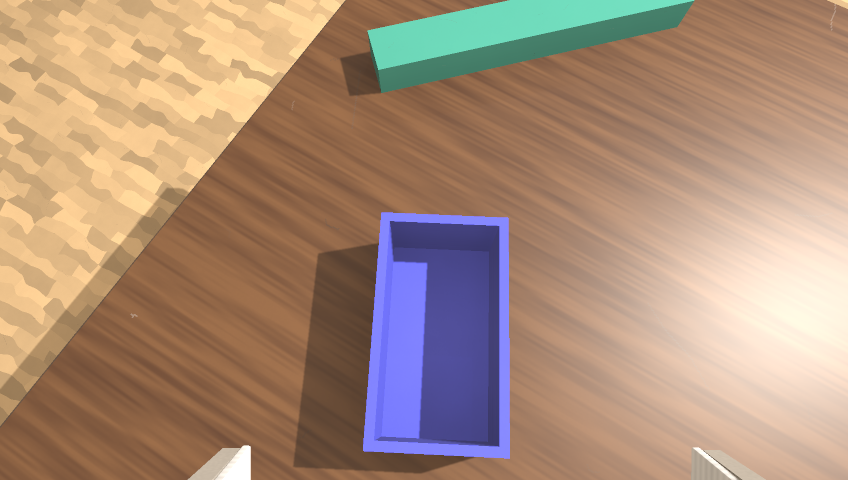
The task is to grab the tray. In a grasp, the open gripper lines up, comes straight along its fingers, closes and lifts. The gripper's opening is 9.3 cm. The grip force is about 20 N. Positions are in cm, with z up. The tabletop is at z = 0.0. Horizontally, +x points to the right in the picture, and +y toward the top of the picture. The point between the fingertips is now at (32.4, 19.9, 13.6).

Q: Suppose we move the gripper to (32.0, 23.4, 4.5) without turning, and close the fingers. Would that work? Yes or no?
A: No

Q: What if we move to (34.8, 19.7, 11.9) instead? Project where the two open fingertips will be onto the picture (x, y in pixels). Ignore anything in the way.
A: (375, 475) and (759, 477)
